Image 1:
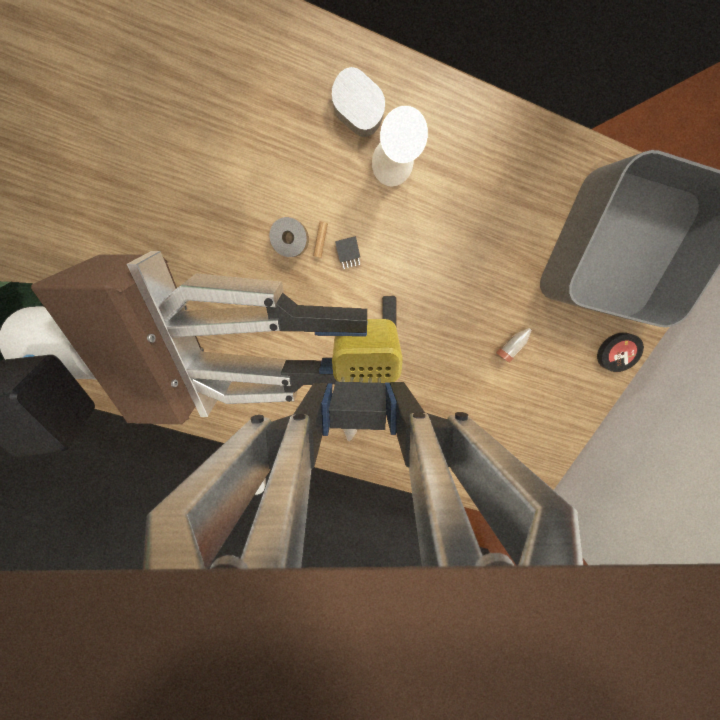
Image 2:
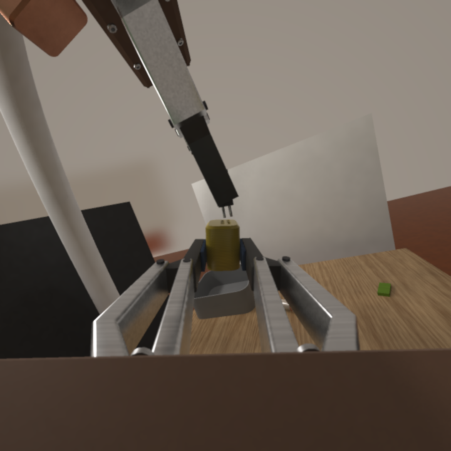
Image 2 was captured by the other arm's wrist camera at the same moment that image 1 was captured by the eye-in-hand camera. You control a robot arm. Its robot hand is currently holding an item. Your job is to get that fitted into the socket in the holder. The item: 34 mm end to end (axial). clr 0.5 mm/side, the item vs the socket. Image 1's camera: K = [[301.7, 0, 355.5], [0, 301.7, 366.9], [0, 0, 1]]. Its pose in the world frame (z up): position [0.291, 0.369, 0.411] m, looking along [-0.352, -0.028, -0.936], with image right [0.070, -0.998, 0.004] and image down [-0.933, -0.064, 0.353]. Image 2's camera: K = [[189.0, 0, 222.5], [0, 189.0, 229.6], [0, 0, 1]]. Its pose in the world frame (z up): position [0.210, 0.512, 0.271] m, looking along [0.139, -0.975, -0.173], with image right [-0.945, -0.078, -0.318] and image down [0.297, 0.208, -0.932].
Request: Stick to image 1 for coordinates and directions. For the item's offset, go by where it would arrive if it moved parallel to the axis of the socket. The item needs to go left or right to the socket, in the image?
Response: Right

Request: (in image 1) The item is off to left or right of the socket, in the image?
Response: Left

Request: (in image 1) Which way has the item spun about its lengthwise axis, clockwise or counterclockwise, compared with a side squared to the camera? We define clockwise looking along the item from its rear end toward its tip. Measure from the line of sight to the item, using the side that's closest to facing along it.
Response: counterclockwise

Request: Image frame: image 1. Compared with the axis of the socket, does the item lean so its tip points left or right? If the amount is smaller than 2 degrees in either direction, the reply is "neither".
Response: right

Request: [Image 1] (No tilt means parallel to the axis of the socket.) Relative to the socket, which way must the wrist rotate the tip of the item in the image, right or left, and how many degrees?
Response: Left, 3 degrees

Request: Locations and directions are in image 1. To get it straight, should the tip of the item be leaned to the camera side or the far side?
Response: Lean it 10° to the camera side.

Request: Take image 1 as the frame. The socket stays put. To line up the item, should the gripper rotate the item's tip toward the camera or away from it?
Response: Rotate the tip 10° toward the camera.

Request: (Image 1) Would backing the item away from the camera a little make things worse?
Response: Yes

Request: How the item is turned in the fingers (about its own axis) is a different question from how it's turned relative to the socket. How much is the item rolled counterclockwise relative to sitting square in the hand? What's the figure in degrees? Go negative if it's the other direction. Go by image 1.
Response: 0
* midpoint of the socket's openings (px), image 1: (370, 372)
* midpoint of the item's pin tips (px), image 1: (361, 382)
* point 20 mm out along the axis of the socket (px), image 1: (371, 396)
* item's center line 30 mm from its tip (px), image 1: (357, 415)
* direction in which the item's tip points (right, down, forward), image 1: [0.07, -0.48, 0.88]
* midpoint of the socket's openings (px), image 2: (225, 221)
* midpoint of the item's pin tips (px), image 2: (227, 214)
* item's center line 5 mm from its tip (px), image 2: (226, 208)
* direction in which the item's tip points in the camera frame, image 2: [0.18, 0.95, 0.25]
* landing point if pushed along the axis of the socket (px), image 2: (227, 222)
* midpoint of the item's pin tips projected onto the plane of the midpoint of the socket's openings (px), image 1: (360, 375)
